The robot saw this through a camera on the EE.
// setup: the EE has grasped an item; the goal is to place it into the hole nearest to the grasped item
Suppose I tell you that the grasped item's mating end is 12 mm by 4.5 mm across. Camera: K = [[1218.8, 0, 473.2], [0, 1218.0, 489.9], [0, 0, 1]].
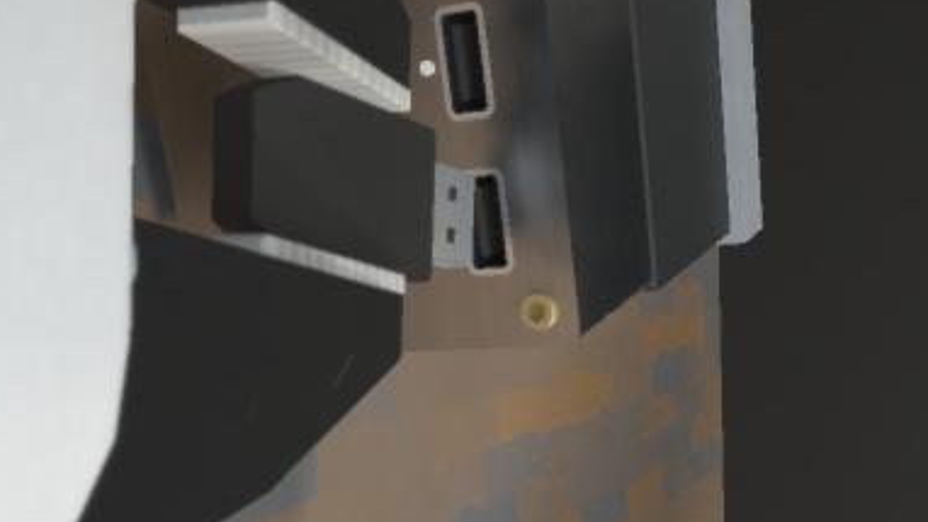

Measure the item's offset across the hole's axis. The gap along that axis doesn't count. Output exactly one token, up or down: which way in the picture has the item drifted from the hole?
up
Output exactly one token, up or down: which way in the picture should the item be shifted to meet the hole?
down
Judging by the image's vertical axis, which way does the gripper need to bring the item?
Down
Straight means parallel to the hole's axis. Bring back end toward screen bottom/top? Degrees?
Toward screen bottom, 19°
